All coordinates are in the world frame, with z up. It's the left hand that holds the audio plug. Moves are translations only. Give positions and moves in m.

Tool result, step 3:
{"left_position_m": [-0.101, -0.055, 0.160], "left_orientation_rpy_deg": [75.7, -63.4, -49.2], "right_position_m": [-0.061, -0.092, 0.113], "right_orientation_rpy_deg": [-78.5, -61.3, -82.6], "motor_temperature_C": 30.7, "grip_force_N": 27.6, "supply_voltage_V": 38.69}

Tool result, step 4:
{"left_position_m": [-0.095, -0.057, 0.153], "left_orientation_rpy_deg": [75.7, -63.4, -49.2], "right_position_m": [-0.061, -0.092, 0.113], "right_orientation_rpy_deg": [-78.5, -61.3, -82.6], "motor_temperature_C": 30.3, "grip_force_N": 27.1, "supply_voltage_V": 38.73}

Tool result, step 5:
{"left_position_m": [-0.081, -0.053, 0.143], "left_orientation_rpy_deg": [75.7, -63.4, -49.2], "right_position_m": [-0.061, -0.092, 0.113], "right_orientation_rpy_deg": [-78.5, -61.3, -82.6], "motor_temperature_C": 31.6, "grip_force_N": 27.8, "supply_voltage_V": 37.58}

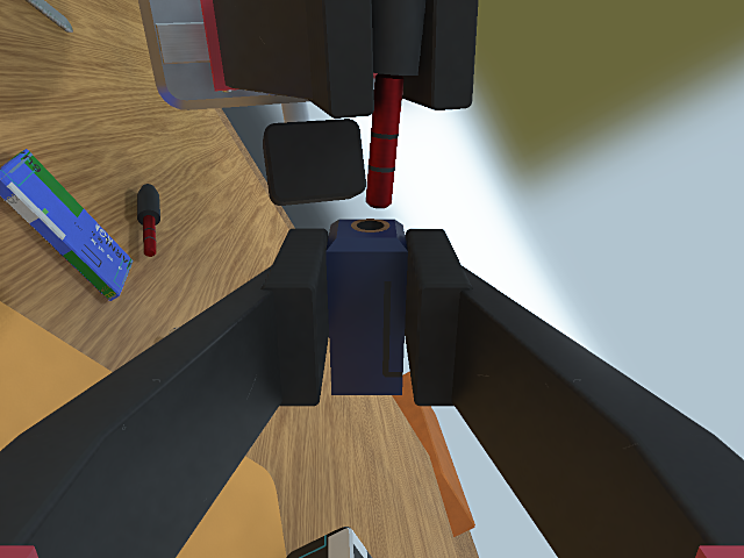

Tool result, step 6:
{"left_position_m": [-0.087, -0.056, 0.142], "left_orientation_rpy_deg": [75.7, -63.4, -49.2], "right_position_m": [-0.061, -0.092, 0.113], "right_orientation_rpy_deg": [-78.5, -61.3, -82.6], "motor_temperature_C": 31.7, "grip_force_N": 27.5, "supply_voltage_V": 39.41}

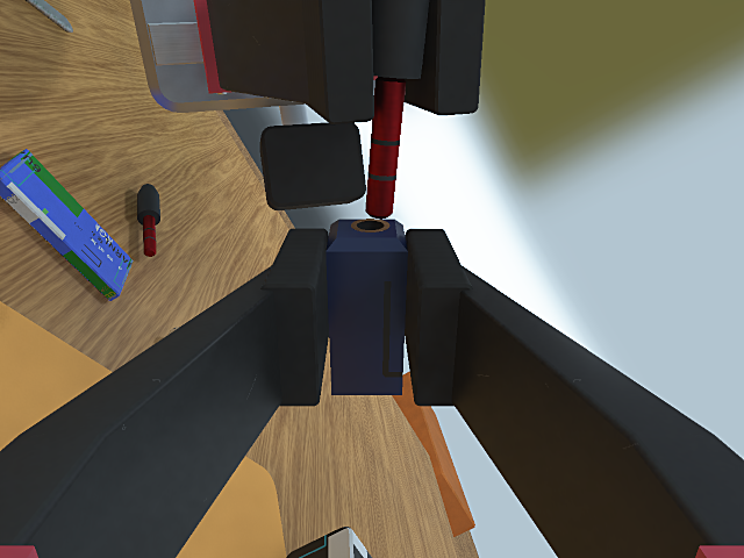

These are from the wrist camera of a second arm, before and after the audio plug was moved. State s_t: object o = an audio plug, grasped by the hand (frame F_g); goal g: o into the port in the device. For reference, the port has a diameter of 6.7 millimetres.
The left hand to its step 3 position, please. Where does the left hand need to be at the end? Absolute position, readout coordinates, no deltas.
[-0.101, -0.055, 0.160]

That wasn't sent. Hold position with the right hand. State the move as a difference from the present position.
[0.000, 0.000, 0.000]

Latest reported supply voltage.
39.41 V
